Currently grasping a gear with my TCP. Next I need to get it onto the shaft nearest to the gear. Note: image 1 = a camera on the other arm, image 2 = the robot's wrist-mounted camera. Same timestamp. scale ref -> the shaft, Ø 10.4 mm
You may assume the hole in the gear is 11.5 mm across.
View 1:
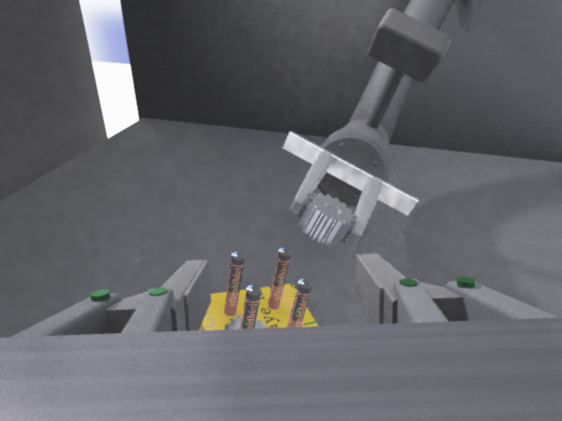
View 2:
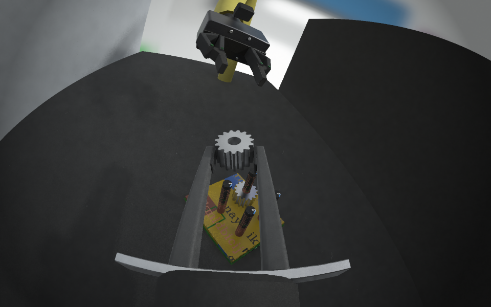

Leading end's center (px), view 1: [320, 230]
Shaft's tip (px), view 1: [305, 283]
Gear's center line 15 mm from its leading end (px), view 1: [329, 213]
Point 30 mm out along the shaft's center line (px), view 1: [314, 249]
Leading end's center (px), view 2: [235, 158]
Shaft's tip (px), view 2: [227, 183]
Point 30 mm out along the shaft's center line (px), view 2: [232, 164]
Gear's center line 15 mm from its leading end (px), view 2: [234, 145]
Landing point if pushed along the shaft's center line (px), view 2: [227, 187]
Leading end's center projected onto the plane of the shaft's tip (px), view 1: [307, 279]
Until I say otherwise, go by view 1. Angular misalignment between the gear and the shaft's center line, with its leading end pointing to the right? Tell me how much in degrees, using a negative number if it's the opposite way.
-13
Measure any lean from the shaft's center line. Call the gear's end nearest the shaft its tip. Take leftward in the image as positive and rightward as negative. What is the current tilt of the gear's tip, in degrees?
13°
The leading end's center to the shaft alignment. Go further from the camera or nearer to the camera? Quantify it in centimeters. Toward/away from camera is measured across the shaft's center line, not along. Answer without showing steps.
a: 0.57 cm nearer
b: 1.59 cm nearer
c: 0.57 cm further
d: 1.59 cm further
a
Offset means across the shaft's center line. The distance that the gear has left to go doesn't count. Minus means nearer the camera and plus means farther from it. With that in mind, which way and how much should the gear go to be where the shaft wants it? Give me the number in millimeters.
-5.7 mm
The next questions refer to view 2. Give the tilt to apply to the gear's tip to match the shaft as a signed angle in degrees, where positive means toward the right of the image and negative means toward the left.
-13°
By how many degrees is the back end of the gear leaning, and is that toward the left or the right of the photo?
13°, toward the left.
